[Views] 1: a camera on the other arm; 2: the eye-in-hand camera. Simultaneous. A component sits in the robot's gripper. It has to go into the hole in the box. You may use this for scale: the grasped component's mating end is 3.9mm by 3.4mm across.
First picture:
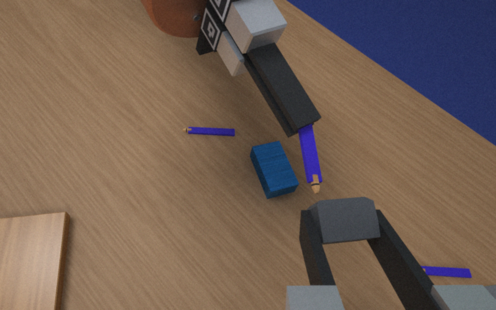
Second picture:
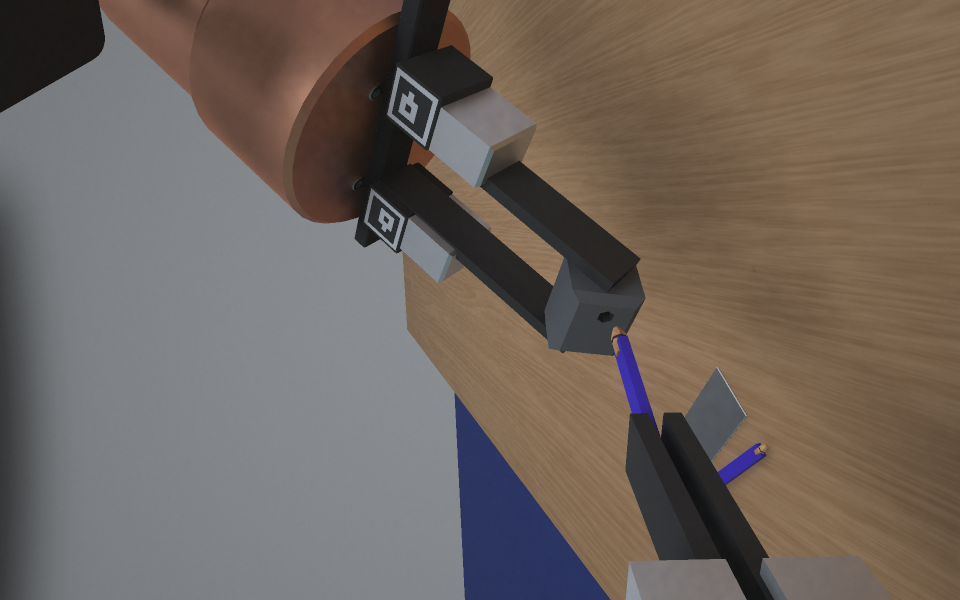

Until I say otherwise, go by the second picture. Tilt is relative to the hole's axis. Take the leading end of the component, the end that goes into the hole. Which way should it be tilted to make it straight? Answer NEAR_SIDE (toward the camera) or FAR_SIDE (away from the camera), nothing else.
FAR_SIDE

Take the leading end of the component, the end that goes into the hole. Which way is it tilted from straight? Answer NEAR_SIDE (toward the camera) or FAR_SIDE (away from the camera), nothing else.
NEAR_SIDE

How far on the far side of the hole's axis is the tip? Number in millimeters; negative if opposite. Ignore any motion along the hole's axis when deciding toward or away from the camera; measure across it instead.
0

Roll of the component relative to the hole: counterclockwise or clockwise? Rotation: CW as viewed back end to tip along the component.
counterclockwise

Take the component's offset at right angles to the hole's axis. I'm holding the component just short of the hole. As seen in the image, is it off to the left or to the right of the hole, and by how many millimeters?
To the right, 2 mm

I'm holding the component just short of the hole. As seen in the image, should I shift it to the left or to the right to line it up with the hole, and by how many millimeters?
To the left, 2 mm

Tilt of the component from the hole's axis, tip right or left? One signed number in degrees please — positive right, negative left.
-3

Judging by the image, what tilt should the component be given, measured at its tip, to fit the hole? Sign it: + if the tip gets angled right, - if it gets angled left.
3°

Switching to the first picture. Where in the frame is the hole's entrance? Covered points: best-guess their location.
(322, 203)

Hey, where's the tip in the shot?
(316, 193)

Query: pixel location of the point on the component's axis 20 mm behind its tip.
(309, 150)

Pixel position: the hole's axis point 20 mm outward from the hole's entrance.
(314, 158)

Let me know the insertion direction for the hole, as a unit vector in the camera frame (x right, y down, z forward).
[0.10, 0.94, -0.32]

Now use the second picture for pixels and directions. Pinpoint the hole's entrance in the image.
(605, 317)

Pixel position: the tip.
(615, 328)

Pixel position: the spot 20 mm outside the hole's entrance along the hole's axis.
(619, 380)

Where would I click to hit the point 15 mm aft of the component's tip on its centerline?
(631, 377)

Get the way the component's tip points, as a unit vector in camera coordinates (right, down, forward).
[-0.09, -0.73, 0.67]

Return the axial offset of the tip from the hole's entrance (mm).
5 mm

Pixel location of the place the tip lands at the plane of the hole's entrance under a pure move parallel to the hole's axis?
(612, 314)

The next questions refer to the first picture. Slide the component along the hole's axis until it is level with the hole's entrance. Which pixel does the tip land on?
(318, 204)
